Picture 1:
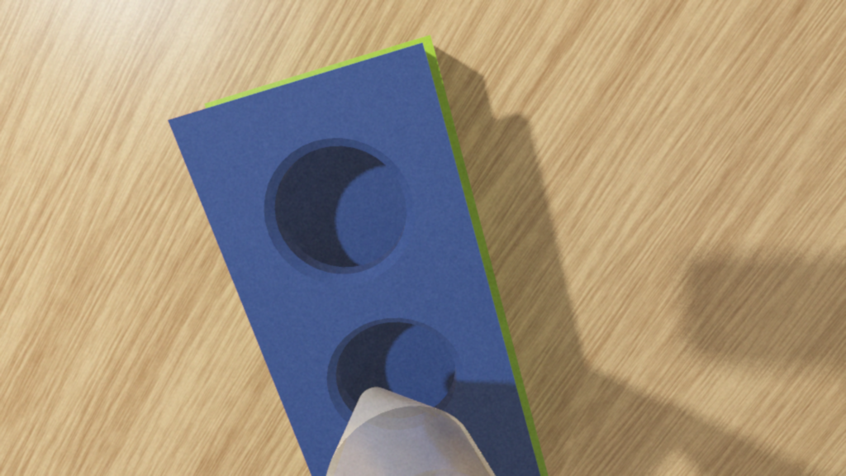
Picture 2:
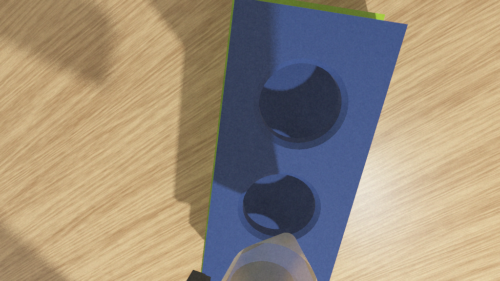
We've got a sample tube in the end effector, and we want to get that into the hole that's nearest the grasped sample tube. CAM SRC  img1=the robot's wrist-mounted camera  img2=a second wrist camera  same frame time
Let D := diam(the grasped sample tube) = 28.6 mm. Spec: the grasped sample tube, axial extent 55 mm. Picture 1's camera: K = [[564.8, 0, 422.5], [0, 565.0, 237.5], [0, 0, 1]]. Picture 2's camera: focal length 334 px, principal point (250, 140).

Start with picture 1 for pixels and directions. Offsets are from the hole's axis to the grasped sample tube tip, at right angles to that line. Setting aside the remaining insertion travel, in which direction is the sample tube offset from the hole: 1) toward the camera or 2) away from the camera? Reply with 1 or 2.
1
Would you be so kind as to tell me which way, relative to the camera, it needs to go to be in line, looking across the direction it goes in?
Away from the camera
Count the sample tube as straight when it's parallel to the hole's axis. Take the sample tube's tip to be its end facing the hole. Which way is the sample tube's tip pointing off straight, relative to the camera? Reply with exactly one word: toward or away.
away
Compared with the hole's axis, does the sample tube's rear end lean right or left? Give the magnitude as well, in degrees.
Right, 17°
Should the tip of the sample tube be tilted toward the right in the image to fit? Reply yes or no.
yes
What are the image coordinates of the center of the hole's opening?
(395, 381)
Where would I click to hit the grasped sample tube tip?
(374, 401)
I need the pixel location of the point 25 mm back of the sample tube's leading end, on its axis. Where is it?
(402, 472)
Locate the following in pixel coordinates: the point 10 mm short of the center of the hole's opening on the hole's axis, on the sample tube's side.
(393, 403)
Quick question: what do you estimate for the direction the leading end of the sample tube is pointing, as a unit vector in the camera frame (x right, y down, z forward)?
[-0.29, -0.26, 0.92]
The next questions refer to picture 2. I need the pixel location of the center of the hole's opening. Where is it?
(279, 209)
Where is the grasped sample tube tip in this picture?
(287, 241)
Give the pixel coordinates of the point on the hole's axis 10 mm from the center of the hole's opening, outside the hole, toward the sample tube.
(280, 223)
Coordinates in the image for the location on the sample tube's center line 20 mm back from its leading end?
(276, 272)
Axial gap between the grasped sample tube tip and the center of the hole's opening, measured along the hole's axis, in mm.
14.5 mm
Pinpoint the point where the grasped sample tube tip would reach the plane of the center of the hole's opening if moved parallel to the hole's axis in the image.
(284, 218)
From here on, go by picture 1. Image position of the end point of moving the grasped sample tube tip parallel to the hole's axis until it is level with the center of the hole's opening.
(378, 369)
